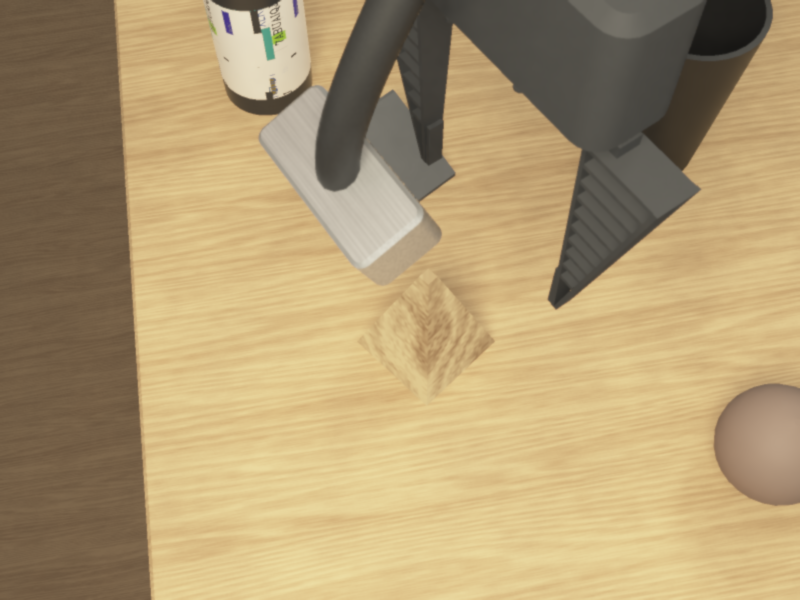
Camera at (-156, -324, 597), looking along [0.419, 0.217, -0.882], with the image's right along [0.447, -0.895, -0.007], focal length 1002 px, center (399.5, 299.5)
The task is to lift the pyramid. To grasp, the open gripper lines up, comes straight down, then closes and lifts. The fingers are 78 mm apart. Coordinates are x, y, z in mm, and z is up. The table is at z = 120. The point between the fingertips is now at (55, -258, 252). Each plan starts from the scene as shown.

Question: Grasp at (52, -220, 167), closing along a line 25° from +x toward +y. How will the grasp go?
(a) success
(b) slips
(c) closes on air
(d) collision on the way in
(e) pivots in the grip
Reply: b

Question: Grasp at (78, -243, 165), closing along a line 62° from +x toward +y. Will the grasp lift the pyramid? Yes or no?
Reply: No

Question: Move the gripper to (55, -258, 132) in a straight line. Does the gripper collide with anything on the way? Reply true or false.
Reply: true

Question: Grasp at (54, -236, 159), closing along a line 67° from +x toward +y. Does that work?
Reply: Yes.

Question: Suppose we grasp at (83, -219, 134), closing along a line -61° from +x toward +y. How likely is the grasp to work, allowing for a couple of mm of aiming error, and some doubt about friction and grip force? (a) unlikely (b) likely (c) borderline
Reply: a

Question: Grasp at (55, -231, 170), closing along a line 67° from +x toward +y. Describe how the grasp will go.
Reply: It's held firmly, and lifts cleanly.

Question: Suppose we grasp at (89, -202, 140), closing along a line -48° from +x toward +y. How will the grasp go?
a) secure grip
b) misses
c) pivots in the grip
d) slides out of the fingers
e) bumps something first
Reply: b

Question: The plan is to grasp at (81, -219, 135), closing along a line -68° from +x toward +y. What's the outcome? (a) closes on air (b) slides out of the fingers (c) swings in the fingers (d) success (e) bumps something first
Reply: b

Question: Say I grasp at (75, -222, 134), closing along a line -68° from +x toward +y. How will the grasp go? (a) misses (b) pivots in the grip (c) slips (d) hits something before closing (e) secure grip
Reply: c

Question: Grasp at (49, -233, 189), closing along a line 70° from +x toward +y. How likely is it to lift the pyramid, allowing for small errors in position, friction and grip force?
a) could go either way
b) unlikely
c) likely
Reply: a
